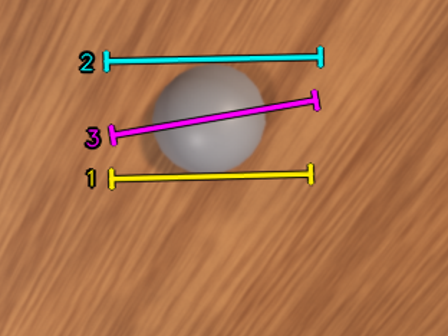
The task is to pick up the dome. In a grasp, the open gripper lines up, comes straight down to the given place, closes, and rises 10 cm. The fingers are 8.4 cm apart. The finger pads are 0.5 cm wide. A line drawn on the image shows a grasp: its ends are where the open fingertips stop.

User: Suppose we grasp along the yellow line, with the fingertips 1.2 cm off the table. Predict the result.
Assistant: A finger catches its edge, and pushes it aside.
